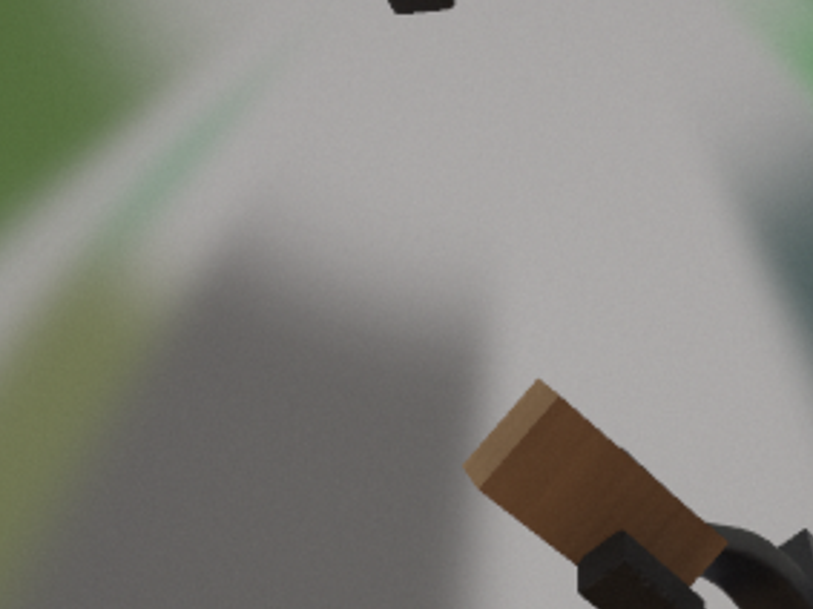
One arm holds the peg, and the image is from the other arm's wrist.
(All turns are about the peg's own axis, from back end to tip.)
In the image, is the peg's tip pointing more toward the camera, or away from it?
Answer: Toward
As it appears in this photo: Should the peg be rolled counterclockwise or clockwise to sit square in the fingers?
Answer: Clockwise
